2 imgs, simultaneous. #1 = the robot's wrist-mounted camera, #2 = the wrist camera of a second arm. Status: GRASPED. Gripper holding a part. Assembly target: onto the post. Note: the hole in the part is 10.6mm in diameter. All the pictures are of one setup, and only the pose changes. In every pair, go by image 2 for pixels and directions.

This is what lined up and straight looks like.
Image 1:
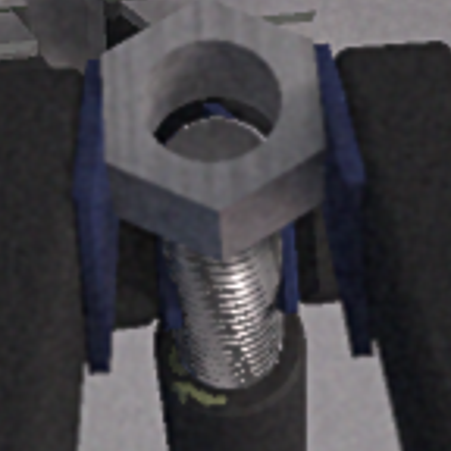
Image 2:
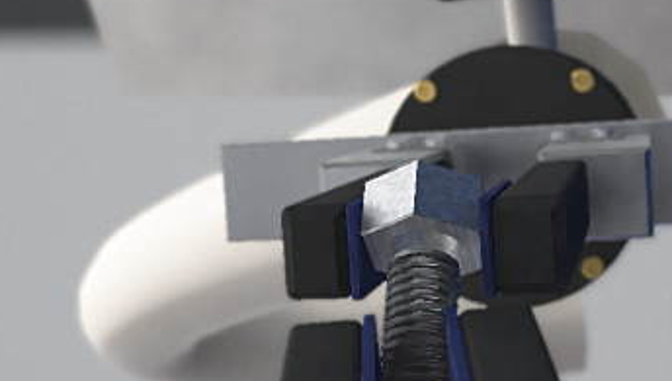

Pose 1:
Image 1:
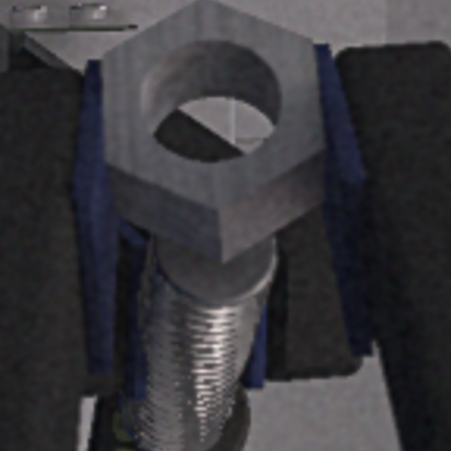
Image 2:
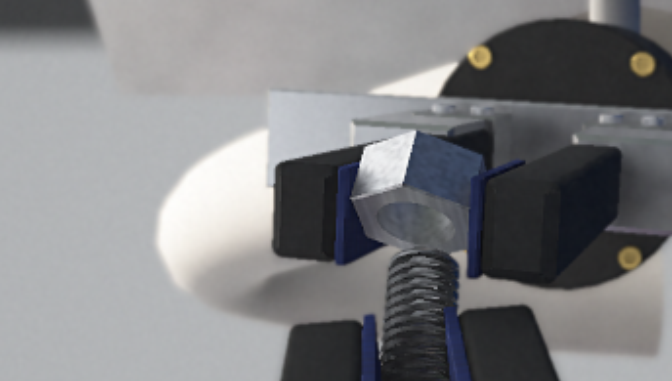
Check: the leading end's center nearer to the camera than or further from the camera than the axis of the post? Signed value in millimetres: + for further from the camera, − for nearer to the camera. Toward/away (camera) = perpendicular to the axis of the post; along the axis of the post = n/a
-6.2
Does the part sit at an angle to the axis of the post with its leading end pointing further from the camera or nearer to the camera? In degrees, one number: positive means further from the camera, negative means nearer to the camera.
2
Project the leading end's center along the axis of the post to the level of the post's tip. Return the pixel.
(414, 239)
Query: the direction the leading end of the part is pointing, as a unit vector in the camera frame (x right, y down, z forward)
[-0.24, 0.82, -0.52]

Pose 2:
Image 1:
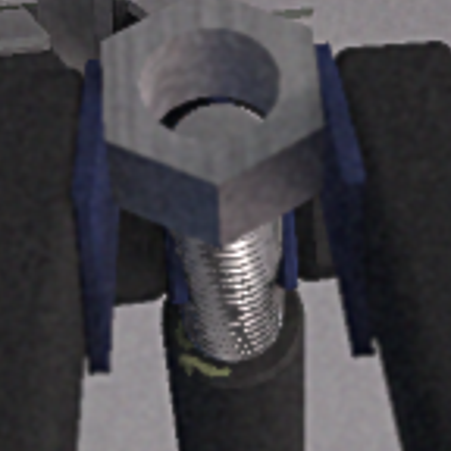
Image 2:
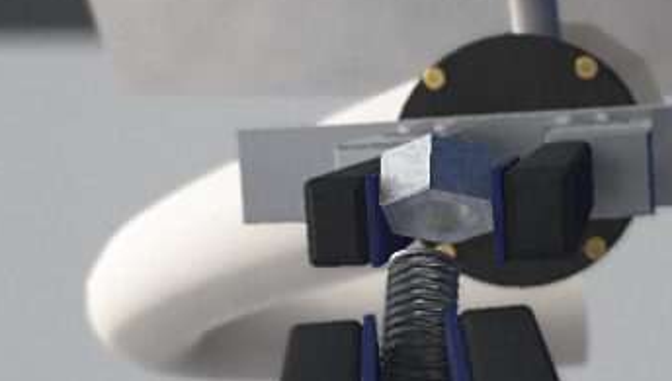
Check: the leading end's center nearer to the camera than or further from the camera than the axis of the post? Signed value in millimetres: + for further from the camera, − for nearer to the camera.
6.1
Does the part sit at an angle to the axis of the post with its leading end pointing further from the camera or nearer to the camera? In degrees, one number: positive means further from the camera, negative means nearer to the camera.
6
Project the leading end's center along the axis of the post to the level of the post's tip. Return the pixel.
(435, 288)
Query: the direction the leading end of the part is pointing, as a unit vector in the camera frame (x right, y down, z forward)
[-0.06, 0.88, -0.47]
